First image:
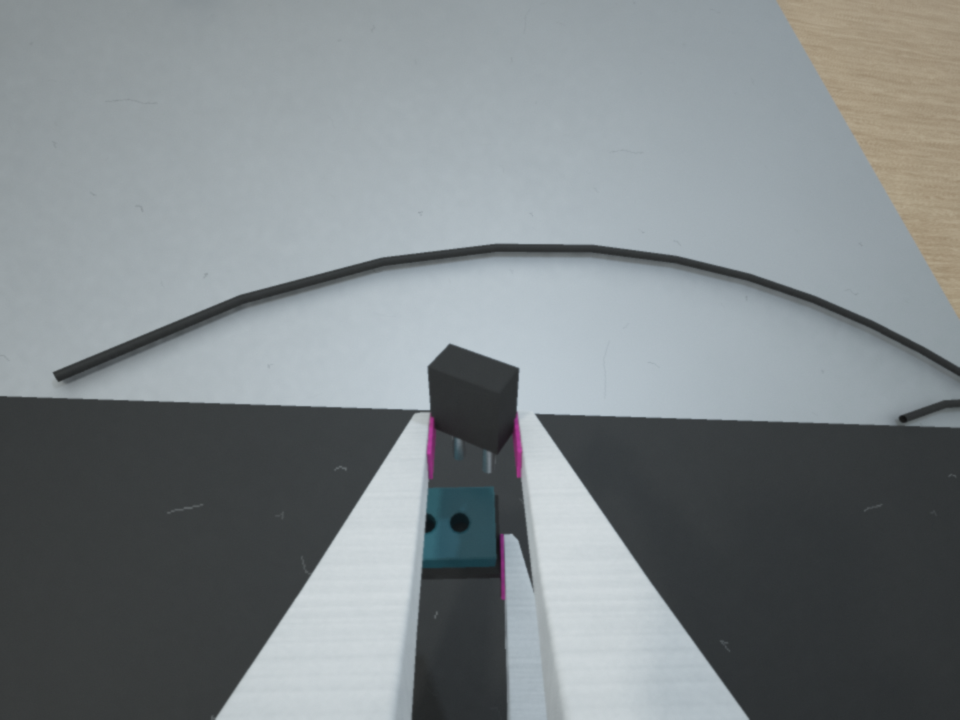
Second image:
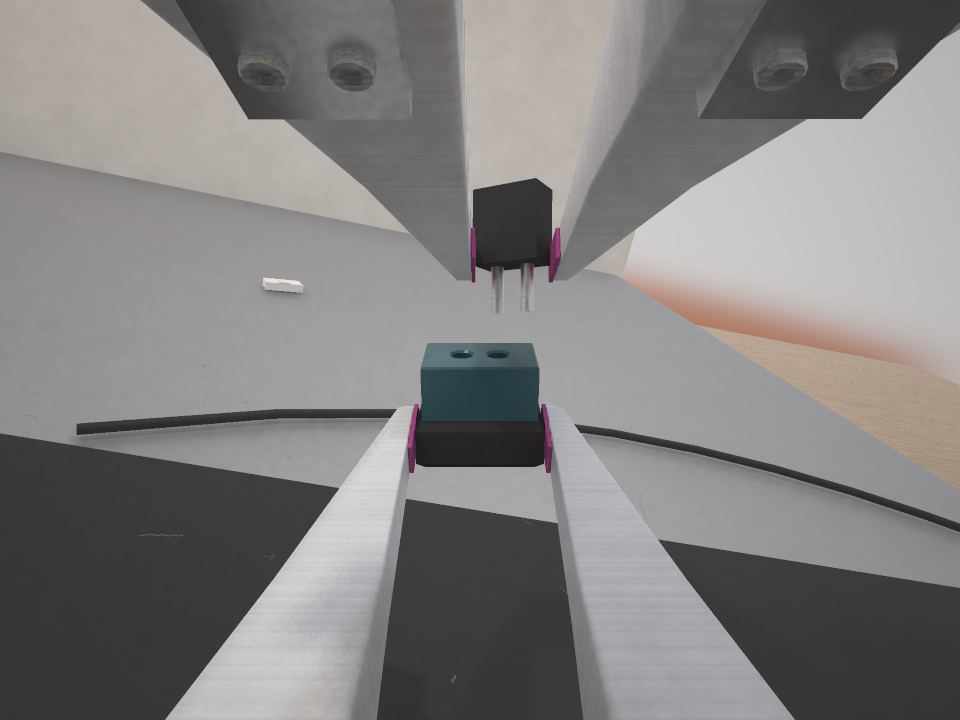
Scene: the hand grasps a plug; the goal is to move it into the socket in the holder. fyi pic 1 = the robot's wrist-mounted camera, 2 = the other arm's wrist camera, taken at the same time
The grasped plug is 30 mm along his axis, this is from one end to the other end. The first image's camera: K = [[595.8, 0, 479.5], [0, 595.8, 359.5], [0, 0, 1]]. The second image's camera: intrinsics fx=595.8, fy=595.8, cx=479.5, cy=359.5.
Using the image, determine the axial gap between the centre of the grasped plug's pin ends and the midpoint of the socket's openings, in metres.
0.006 m
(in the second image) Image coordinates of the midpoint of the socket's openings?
(479, 354)
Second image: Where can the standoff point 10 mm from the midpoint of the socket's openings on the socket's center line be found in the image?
(479, 310)
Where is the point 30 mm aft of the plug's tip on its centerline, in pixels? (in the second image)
(512, 189)
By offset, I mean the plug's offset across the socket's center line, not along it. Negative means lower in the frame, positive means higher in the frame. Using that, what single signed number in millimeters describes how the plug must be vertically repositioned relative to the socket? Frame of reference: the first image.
-13 mm
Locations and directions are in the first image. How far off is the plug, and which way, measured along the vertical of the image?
13 mm toward the top
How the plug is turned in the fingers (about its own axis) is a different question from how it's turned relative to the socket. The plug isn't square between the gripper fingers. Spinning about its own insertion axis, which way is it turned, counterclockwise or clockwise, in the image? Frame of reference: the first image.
clockwise
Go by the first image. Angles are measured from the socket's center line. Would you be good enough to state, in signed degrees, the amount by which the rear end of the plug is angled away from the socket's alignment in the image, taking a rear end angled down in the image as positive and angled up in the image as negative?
-23°
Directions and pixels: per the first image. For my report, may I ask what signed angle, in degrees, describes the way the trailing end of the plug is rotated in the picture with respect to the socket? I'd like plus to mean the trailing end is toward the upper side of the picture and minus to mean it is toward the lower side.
+23°
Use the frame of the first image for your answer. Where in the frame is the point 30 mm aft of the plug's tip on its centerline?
(473, 367)
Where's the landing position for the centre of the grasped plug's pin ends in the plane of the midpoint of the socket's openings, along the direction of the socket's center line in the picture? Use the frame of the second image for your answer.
(511, 336)
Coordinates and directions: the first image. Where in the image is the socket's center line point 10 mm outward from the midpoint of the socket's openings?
(440, 512)
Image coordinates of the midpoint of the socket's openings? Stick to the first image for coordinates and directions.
(442, 522)
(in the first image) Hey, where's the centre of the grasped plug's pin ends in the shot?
(473, 461)
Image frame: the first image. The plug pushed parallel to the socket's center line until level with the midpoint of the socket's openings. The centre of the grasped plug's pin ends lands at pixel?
(473, 469)
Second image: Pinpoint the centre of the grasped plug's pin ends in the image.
(511, 312)
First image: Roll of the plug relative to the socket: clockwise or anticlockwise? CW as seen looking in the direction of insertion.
Clockwise
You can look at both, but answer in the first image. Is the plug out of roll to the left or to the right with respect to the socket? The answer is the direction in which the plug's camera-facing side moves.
Left
